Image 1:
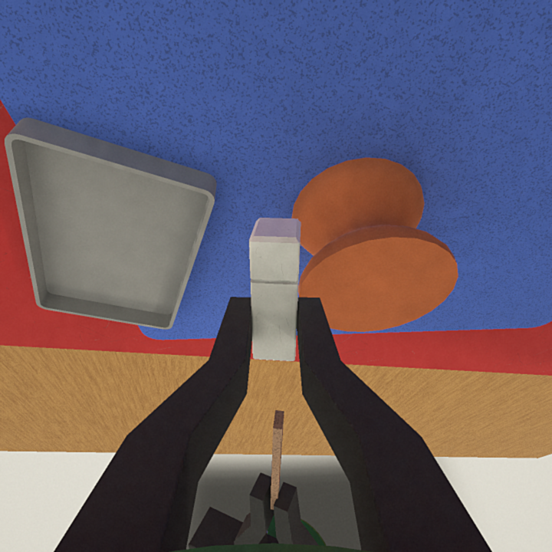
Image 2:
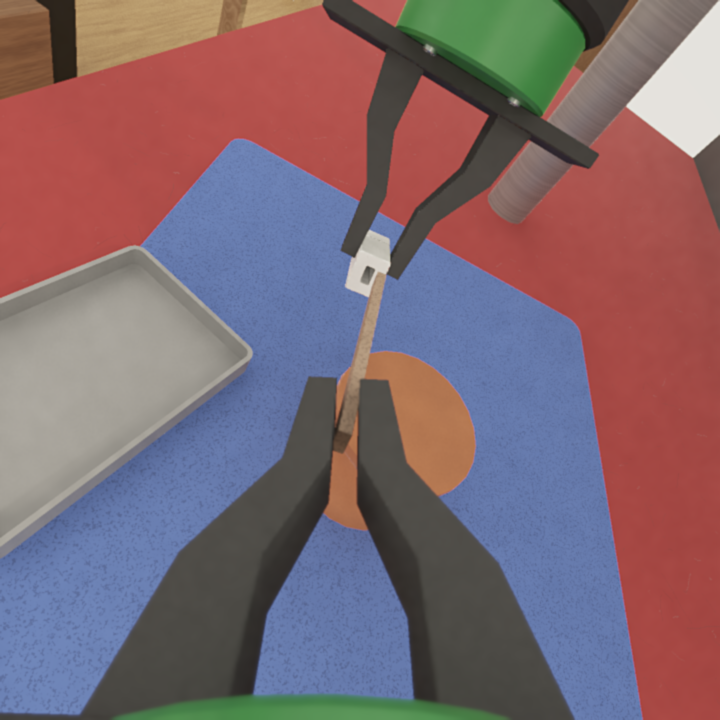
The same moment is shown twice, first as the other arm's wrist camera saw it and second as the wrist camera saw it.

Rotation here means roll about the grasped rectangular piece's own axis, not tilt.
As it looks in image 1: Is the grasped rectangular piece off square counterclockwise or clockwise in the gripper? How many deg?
counterclockwise, 16 deg

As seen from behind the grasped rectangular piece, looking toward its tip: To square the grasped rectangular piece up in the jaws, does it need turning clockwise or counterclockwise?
counterclockwise

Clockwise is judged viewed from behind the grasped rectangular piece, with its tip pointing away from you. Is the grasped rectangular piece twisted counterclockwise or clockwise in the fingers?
clockwise

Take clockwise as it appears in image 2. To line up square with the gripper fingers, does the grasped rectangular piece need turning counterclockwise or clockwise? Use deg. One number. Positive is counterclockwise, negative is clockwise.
16

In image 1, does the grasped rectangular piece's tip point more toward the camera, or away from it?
toward
